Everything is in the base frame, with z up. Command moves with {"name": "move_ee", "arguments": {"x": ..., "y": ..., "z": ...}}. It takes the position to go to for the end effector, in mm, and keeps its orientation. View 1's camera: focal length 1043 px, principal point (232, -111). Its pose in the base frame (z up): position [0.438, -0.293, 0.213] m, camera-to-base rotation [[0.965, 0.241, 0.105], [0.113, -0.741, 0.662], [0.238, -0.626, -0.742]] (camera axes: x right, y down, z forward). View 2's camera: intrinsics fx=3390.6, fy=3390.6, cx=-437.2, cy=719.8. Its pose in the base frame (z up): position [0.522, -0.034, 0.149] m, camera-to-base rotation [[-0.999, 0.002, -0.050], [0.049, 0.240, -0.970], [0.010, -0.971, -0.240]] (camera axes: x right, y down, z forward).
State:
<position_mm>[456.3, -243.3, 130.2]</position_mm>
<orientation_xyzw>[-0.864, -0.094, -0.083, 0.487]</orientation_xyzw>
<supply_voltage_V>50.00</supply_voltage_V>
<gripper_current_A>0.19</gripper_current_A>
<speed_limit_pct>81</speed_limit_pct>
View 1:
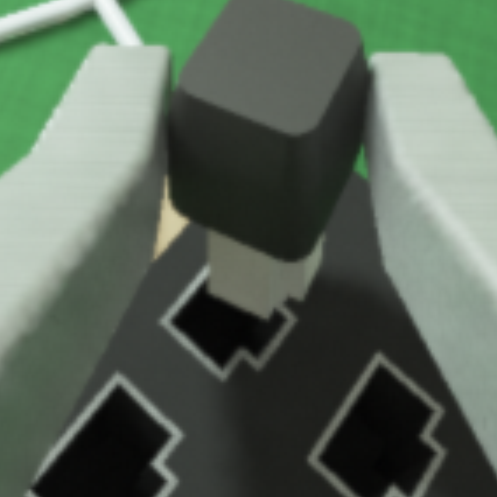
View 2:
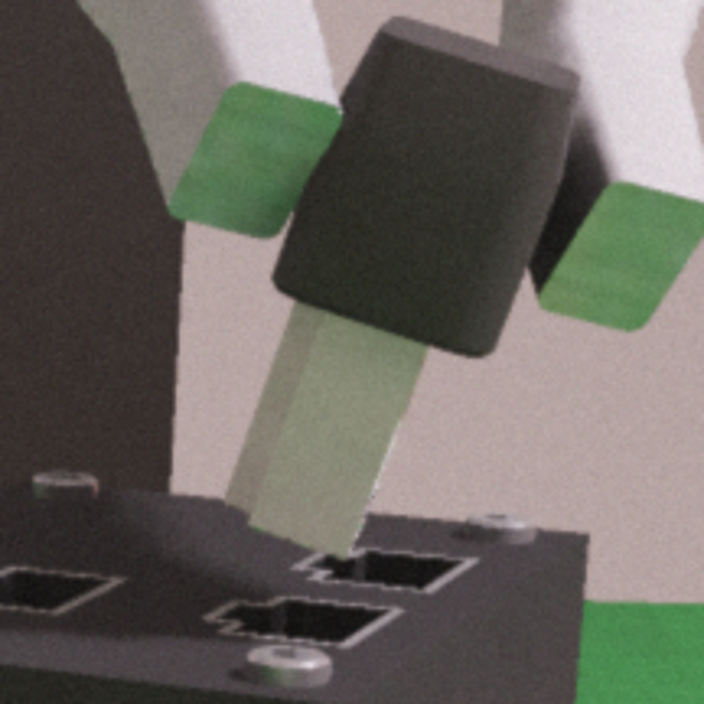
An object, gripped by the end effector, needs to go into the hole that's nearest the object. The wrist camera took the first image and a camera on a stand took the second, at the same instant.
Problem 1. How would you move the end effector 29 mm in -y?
{"name": "move_ee", "arguments": {"x": 456.3, "y": -272.3, "z": 130.2}}
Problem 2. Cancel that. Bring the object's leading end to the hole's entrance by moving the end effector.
{"name": "move_ee", "arguments": {"x": 454.9, "y": -245.6, "z": 123.3}}
